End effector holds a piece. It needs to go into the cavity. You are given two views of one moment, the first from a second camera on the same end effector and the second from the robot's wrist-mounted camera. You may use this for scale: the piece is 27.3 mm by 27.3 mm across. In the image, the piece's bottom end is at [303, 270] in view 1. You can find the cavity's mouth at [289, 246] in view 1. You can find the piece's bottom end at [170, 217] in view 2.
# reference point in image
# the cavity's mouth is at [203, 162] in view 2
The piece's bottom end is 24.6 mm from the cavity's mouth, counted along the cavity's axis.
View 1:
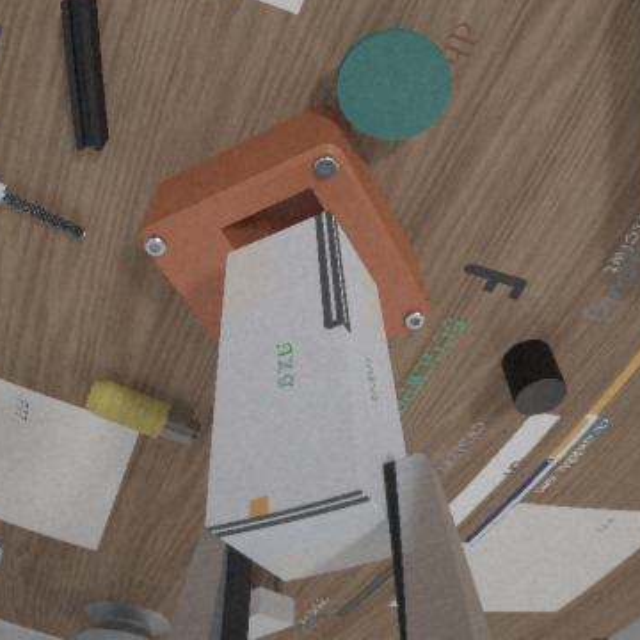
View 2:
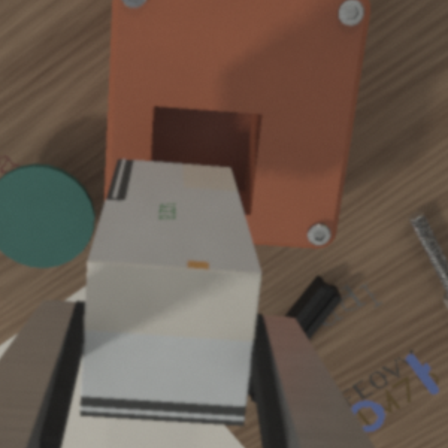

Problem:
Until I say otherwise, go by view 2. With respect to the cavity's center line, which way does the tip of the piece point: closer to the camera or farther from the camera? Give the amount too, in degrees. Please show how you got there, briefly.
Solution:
If it were straight, the piece would be seen about 21° from end-on
It's seen about 17° from end-on
Its rear end leans 21 - 17 = 4° closer to the camera, so its tip points farther from the camera
Answer: farther, 4°

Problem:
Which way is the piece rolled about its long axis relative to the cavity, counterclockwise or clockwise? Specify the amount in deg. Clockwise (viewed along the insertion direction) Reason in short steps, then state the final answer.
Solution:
Across its tip, its midline runs from [114, 212] to [225, 221]
Matched to the cavity, that would run from [114, 213] to [225, 220]
So it's rolled about 1° clockwise
Answer: clockwise, 1°

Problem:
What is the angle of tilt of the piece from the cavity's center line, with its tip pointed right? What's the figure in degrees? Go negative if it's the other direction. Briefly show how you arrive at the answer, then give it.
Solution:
Tip at [170, 217]
50 mm back along its center line: [169, 294]
If it were straight, that would be at [165, 313]
The difference has a component of 3.8 px right
At about 5.33 px/mm, that's 3.8 / 5.33 = 0.7 mm
Its rear end leans asin(0.7 / 50) = 1° that way, so its tip points left
Answer: -1

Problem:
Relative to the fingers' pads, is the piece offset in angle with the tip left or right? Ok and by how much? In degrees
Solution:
0°

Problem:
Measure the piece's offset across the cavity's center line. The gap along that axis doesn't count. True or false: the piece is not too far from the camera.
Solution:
False

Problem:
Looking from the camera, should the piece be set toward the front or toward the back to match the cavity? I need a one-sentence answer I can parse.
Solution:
It should be set toward the front.
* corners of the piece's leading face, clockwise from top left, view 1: [227, 252], [329, 209], [376, 285], [281, 322]
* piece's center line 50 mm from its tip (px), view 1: [312, 439]
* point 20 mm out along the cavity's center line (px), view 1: [288, 290]
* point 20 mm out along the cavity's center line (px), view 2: [205, 186]
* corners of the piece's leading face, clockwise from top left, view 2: [117, 158], [230, 167], [219, 272], [111, 265]
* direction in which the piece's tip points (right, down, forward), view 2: [-0.03, -0.29, 0.96]
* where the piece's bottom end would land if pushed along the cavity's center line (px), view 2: [171, 184]
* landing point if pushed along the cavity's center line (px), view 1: [303, 216]

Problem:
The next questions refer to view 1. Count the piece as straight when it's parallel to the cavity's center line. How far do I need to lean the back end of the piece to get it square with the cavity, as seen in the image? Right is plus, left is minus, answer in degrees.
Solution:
-2°

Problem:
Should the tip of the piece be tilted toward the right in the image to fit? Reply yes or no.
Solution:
yes
